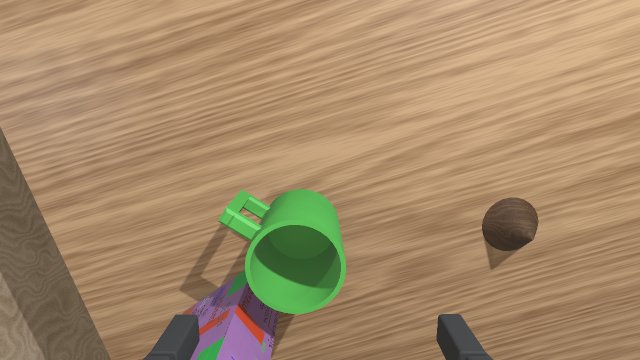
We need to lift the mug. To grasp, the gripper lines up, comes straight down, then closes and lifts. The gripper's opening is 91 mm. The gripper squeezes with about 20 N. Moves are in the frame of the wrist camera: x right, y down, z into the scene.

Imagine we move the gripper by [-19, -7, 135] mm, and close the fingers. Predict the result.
It's held firmly, and lifts cleanly.

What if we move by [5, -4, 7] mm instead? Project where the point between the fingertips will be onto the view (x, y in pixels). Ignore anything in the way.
[330, 311]

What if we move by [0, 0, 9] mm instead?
[318, 319]

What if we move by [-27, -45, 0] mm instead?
[248, 210]
